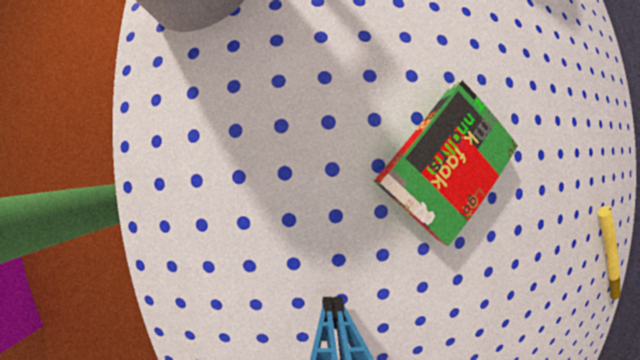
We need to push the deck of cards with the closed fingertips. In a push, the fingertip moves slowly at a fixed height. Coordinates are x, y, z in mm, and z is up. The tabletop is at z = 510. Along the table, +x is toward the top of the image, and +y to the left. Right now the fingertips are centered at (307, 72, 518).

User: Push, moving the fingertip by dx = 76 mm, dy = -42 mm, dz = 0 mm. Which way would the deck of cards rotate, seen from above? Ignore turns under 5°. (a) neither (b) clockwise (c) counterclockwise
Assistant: b
